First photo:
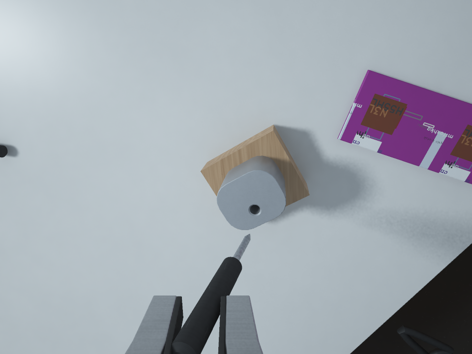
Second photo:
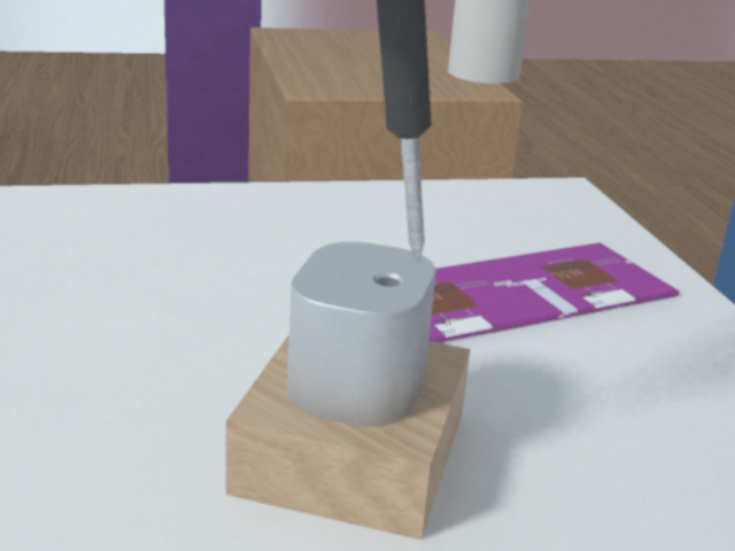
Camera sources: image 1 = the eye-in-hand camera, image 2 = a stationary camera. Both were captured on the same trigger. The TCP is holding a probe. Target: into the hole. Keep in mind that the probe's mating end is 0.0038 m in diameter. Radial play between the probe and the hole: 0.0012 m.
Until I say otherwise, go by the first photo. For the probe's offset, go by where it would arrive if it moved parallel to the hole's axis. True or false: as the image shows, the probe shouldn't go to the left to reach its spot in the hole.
True

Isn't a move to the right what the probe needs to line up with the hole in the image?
Yes

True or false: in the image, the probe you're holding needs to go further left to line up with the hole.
False

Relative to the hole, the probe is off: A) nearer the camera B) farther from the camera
B

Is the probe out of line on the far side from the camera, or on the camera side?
On the far side from the camera, 11.2 mm.

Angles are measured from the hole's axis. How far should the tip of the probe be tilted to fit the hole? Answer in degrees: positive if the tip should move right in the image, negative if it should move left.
-10°
